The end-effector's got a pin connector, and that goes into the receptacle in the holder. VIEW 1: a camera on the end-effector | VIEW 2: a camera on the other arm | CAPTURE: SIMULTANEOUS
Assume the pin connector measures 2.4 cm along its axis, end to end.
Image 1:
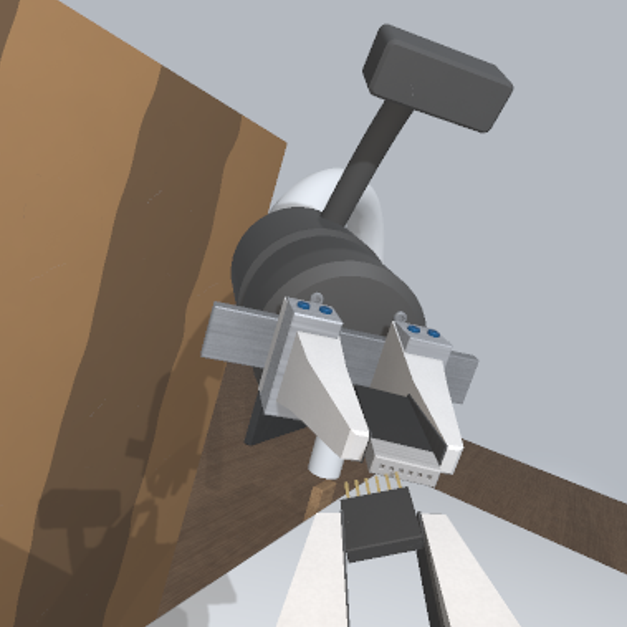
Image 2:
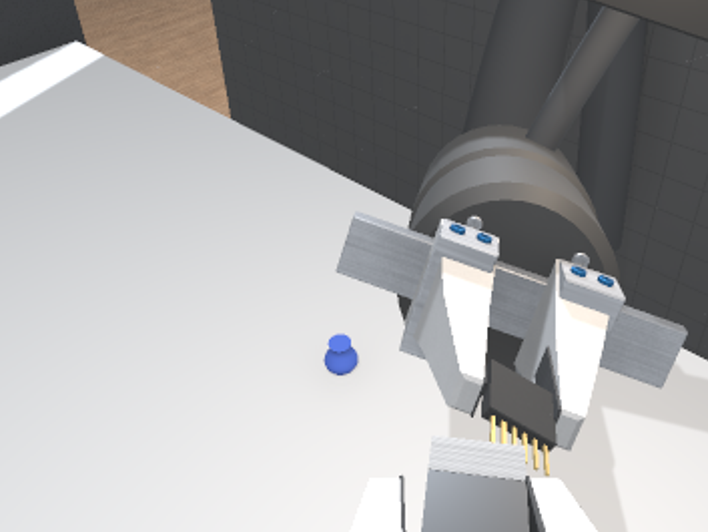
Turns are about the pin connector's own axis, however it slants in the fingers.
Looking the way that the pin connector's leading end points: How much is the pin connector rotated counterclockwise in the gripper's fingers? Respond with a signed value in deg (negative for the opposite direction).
13
